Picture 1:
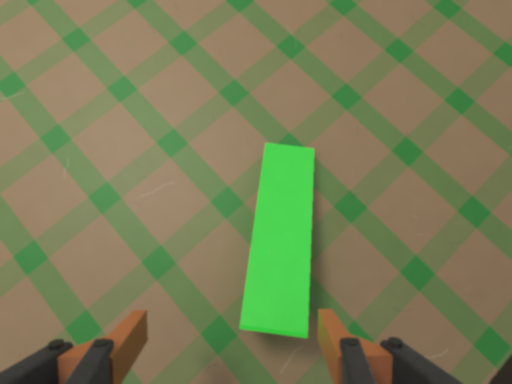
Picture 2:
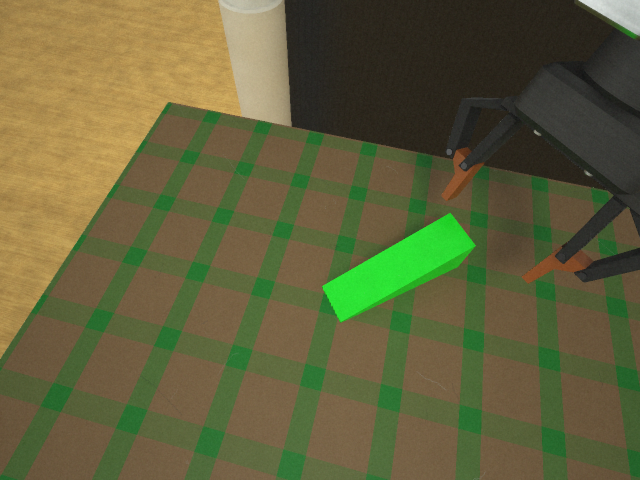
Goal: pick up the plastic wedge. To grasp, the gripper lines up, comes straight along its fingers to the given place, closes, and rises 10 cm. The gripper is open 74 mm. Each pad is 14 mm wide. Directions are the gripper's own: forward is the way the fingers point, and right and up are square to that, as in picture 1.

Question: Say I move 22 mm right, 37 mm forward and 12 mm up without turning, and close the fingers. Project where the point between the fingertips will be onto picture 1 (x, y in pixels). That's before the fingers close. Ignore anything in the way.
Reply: (277, 269)

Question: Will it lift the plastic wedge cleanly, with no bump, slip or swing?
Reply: No.

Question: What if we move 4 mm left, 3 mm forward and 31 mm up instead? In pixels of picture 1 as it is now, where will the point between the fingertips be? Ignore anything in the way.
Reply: (222, 253)

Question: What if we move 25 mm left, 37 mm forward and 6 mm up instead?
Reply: (190, 281)

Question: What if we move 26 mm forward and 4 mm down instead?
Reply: (236, 307)

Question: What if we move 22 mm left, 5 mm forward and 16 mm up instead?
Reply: (184, 286)
